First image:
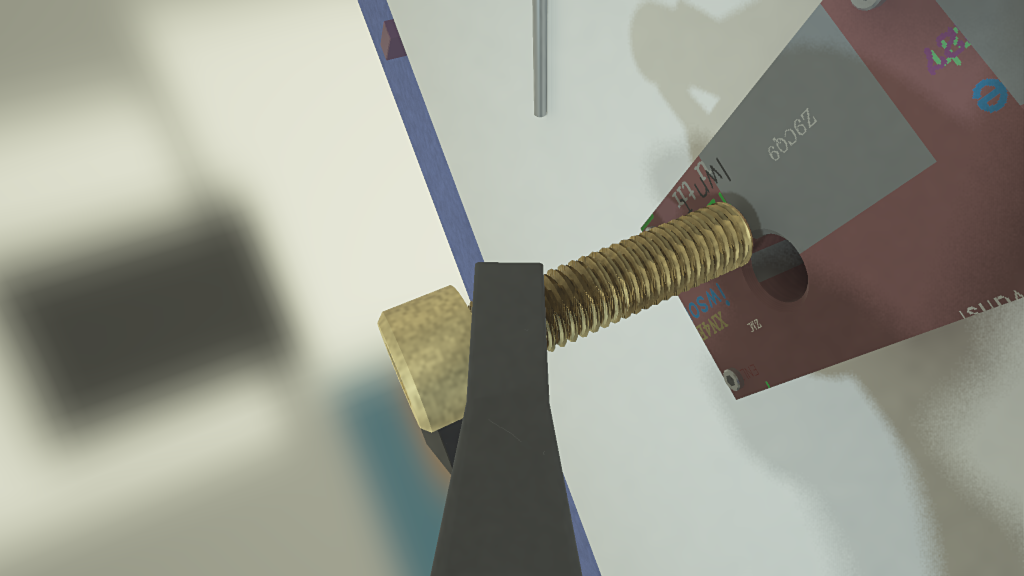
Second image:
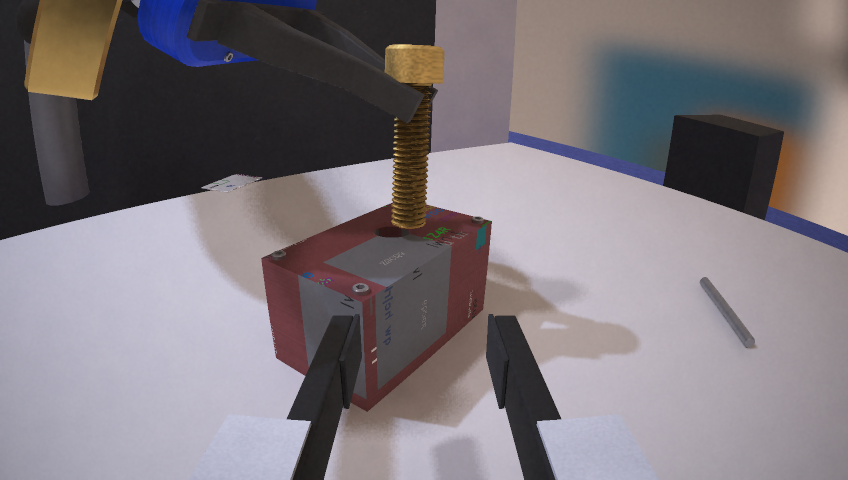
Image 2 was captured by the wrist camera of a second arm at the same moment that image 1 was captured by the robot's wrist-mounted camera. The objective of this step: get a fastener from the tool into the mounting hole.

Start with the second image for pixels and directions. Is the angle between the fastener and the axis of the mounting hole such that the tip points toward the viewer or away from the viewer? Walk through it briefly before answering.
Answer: If it were straight, the fastener would be seen about 69° from end-on
It's seen about 71° from end-on
Its tail end leans 71 - 69 = 2° away from the viewer, so its tip points toward the viewer
Answer: Toward
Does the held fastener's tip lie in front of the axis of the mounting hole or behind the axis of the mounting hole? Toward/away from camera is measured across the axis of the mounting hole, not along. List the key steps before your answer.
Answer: The second image: tip at [408, 223], mounting hole at [391, 229]
The first image: tip at [729, 233], mounting hole at [772, 271]
Let g be the gap along the axis, d the offset away from the second image's camera, and s the offset to the right in the second image
s ≈ 7.7 mm
In the second image it looks 2.7 mm out along the axis: 0.93 g + 0.38 d - 0.01 s = 2.7
In the first image it looks -11.4 mm across the axis (down is positive): 0.69 d - 0.72 s = -11.4
Solving: g = 6.5 mm, d = -8.5 mm
Answer: In front
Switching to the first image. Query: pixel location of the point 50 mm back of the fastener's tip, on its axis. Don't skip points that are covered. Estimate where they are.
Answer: [533, 317]
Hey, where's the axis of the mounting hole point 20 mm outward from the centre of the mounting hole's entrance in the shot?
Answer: [701, 301]
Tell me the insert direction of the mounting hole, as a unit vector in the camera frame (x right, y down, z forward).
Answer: [0.89, -0.34, 0.30]
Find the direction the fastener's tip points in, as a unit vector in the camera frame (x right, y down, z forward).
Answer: [0.89, -0.36, 0.27]
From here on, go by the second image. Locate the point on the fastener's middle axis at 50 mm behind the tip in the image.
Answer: [412, 113]
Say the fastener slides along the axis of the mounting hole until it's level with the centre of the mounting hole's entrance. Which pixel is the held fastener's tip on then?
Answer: [408, 236]
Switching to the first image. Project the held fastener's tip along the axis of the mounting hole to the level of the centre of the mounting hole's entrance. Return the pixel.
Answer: [751, 224]
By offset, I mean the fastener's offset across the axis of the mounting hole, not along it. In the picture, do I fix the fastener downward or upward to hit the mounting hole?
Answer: Fix it downward in the picture.
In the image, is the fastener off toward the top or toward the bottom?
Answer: Top
